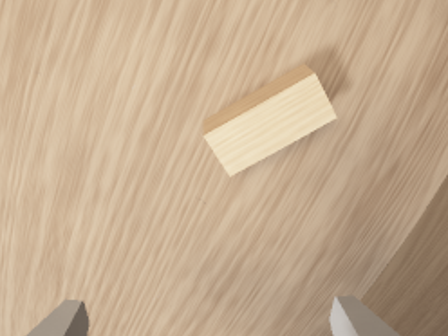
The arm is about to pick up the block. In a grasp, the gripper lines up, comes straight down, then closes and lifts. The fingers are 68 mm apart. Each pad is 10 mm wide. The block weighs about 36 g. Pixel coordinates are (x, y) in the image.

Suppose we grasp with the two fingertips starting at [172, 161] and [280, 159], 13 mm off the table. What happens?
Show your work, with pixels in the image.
Way in: clear.
The fingers overlap it by 14 mm from their tips.
They meet a corner or a slope.
That's too steep for friction to hold.
Answer: It slips out as the fingers close.
